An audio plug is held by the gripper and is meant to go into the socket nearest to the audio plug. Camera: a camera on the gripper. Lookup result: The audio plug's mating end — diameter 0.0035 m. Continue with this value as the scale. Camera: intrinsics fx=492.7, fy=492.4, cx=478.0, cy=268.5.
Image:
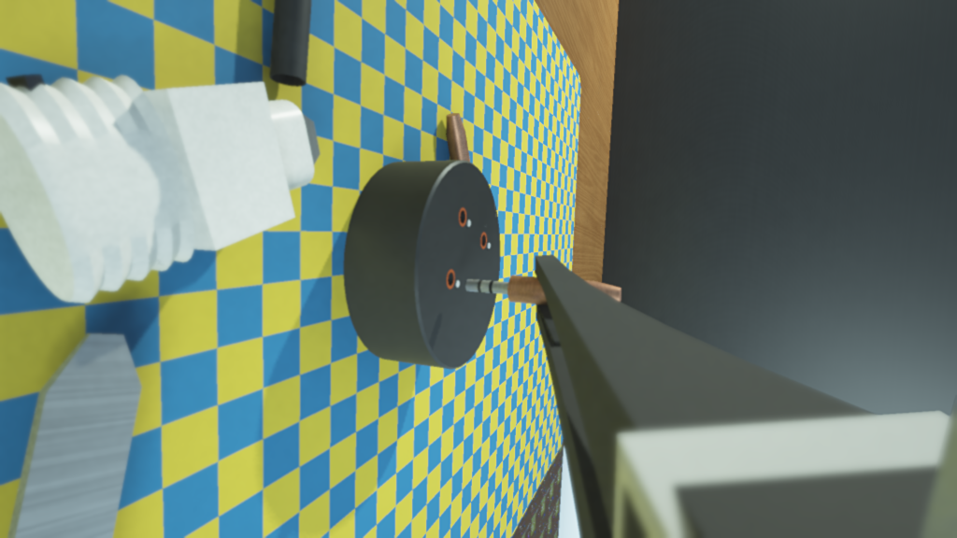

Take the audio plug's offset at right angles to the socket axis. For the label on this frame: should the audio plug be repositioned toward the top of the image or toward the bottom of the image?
Top
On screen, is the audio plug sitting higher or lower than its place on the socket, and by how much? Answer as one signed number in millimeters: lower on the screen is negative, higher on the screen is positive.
-1.3 mm
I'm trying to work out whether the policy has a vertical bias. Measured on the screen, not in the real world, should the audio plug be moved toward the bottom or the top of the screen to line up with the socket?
Top
